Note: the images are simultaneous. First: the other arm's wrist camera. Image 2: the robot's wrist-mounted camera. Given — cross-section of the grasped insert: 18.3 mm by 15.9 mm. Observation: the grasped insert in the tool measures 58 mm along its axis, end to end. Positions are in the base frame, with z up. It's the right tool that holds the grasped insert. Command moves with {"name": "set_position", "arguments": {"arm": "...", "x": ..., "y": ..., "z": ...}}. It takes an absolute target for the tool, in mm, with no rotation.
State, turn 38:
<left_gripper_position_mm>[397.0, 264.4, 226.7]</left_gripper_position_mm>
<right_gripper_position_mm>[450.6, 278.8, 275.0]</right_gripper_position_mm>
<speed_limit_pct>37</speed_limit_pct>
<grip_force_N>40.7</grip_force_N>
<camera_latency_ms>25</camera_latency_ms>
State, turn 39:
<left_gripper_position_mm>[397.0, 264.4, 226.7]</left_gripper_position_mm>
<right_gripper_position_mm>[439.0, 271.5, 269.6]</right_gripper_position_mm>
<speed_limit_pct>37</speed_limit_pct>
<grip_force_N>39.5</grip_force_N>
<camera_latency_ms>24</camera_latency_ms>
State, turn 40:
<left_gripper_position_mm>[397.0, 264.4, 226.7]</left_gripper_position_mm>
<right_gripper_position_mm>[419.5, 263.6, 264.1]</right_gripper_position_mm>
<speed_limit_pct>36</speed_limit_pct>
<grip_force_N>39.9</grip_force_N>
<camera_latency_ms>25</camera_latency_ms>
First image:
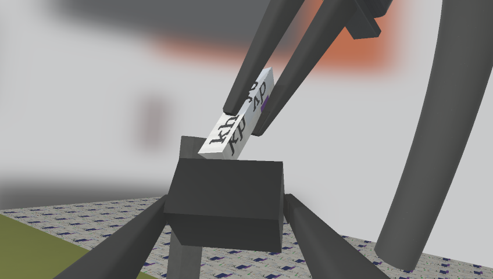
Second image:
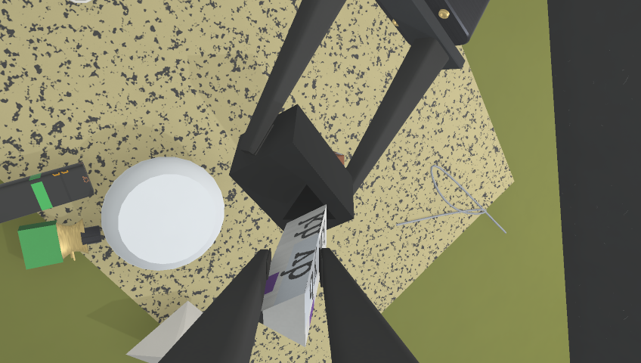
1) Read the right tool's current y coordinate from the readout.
263.6
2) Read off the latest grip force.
39.9 N
